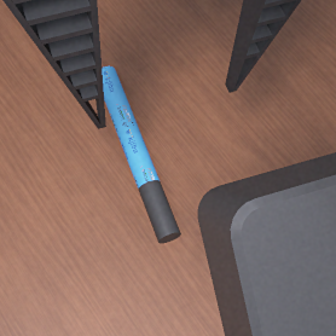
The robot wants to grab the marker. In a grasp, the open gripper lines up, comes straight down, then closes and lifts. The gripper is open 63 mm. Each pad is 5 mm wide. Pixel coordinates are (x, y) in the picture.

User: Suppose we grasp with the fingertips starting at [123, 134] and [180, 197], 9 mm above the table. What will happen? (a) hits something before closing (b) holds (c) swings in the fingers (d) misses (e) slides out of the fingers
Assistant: a
